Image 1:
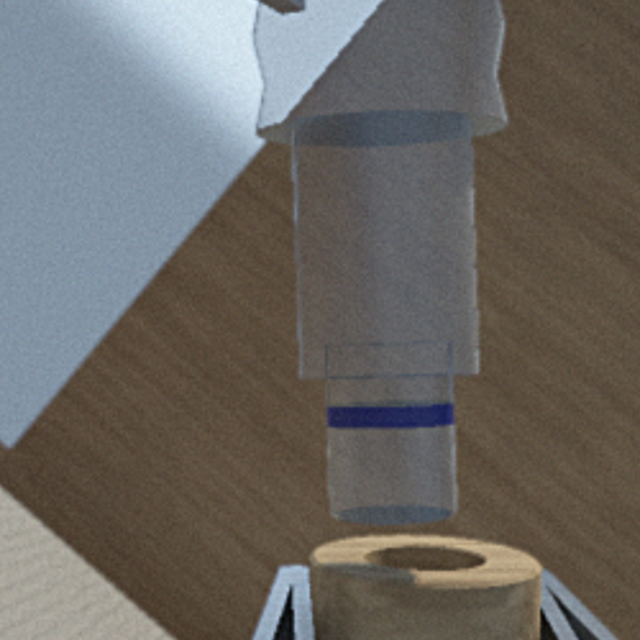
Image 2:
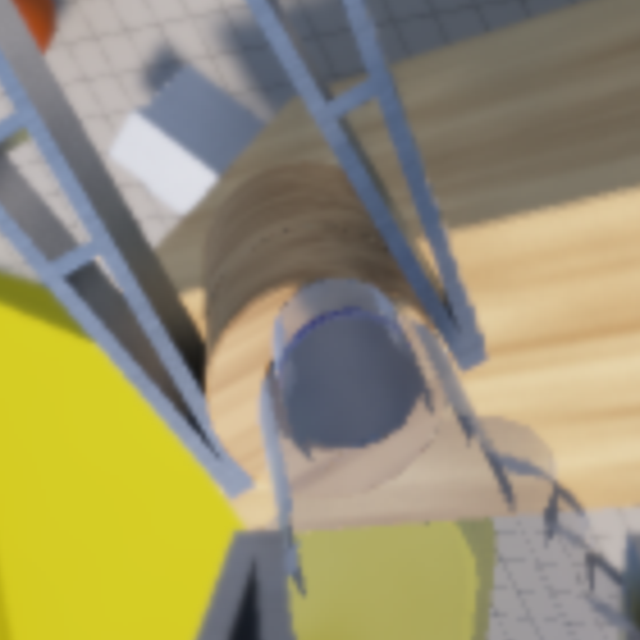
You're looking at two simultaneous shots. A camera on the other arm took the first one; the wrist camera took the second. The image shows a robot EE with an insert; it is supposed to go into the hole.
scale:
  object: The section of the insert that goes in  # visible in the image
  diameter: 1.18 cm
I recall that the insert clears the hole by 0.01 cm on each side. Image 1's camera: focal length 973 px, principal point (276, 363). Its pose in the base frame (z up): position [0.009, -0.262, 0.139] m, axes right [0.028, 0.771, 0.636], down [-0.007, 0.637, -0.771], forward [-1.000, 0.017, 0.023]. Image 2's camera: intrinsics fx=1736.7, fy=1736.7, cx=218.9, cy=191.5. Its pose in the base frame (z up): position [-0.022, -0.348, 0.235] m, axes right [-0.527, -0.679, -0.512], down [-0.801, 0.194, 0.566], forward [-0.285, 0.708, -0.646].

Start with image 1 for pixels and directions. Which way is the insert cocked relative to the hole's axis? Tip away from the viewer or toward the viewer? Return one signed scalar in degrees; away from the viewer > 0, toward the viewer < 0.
0

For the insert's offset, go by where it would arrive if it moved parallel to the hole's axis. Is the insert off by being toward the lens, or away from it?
Toward the lens, 7 mm.

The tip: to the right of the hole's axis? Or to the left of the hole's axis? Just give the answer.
Left

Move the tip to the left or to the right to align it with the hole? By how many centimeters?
Right, 0.3 cm

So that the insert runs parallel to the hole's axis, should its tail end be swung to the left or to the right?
Right
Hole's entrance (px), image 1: (423, 556)
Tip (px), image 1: (393, 514)
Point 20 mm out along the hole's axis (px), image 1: (426, 356)
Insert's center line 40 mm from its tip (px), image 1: (379, 85)
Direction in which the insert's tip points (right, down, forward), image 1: [0.03, 1.00, 0.00]
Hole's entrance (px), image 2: (328, 390)
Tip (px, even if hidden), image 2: (335, 337)
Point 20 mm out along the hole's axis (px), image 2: (346, 490)
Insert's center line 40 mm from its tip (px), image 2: (409, 558)
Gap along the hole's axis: 0.5 cm
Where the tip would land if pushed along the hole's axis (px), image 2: (331, 316)
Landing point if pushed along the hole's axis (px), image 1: (392, 570)

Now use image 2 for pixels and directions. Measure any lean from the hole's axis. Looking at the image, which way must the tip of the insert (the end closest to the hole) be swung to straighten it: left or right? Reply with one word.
right

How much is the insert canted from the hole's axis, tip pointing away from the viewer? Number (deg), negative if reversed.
0
